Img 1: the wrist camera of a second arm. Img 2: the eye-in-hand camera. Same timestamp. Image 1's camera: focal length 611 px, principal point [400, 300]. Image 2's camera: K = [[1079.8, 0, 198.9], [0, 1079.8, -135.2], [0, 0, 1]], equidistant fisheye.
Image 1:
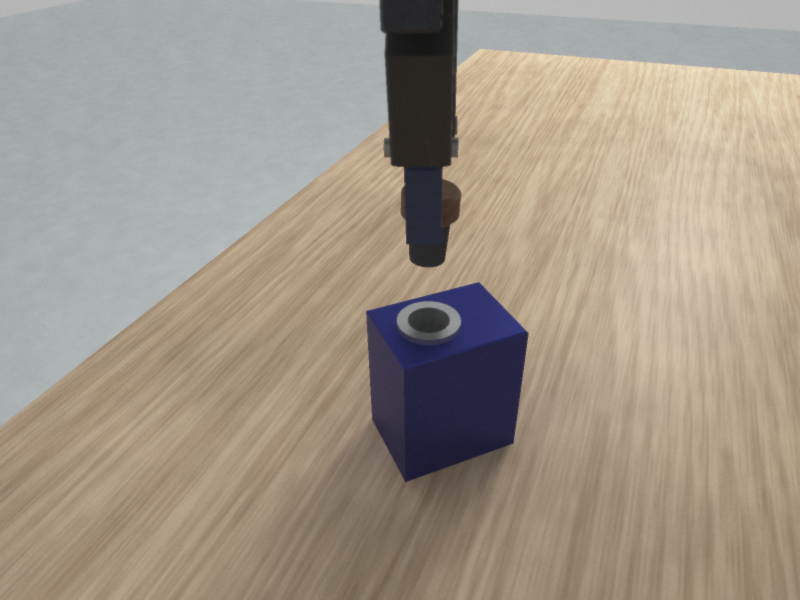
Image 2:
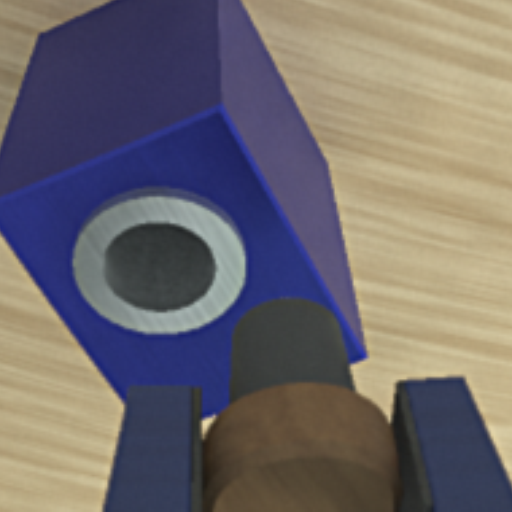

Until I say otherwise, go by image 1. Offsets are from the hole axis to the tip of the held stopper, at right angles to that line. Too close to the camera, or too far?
Too far.
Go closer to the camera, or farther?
Closer.
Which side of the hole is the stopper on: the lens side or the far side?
the far side
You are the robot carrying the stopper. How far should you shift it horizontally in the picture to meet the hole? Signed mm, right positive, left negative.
+0.8 mm
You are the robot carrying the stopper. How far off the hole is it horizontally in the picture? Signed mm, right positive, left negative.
-0.8 mm
